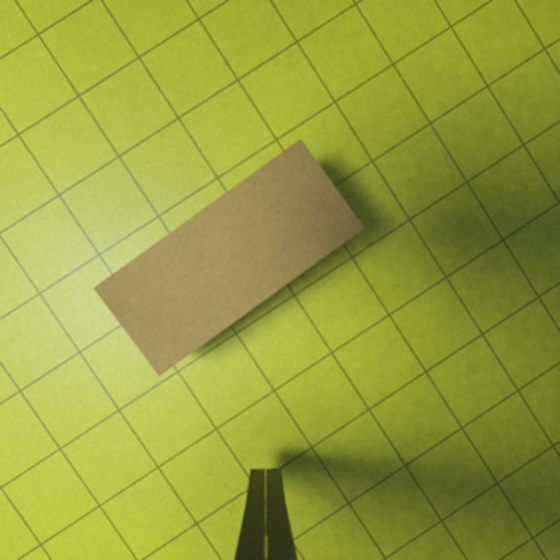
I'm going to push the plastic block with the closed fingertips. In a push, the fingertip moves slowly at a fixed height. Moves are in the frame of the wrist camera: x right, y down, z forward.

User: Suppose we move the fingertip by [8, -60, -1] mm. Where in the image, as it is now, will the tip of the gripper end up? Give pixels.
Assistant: [299, 231]

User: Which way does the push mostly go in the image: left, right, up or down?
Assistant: up

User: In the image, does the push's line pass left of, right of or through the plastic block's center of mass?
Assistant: Right of it

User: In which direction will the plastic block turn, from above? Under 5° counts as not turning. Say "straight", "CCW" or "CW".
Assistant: CCW

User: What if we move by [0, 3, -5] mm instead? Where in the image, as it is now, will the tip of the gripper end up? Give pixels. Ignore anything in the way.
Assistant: [264, 501]

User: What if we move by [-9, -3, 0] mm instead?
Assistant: [227, 467]
